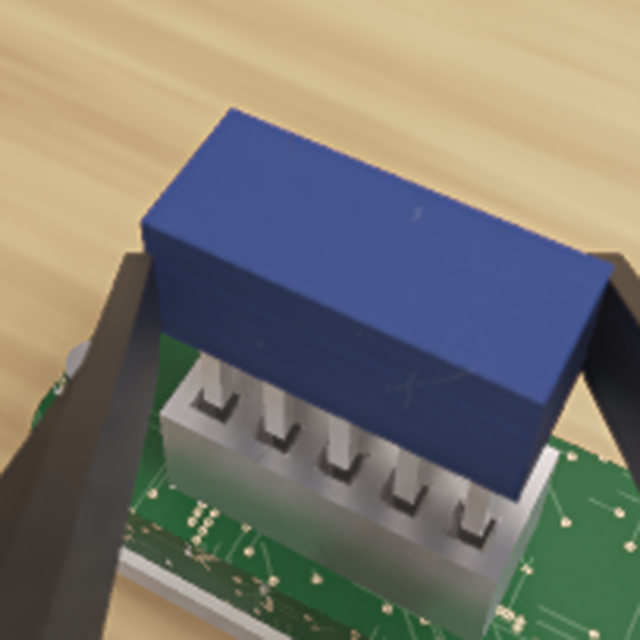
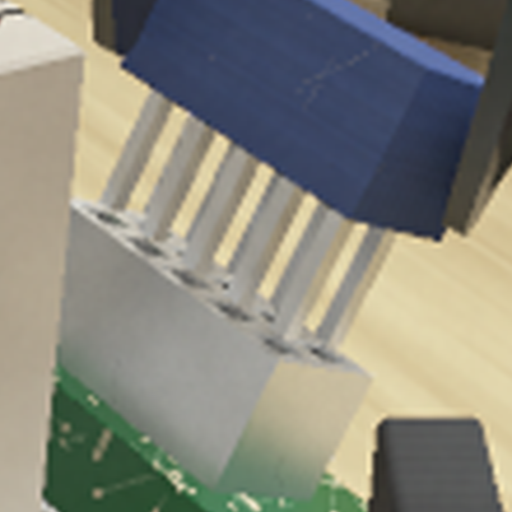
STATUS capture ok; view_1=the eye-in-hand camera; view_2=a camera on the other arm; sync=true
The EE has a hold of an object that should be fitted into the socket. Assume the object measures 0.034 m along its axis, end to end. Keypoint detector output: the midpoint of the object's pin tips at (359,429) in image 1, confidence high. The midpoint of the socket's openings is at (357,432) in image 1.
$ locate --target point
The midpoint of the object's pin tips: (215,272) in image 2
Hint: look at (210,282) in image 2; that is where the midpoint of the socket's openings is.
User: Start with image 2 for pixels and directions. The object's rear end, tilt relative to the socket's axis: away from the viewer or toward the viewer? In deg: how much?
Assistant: 0°

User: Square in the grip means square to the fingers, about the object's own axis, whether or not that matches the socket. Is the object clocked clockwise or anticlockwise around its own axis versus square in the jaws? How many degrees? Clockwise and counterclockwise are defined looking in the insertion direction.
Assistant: 29° clockwise
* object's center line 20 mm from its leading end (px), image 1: (367,327)
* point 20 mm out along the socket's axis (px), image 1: (365,331)
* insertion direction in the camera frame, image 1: [0.00, 0.65, 0.76]
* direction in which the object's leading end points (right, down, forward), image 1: [0.00, 0.65, 0.76]
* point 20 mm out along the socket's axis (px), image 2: (285,130)
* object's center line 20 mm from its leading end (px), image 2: (290,120)
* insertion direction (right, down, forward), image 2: [-0.42, 0.87, 0.28]
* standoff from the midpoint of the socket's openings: 1.4 mm
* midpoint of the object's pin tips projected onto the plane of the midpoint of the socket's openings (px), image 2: (210,283)
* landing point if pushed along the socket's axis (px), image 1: (358,436)
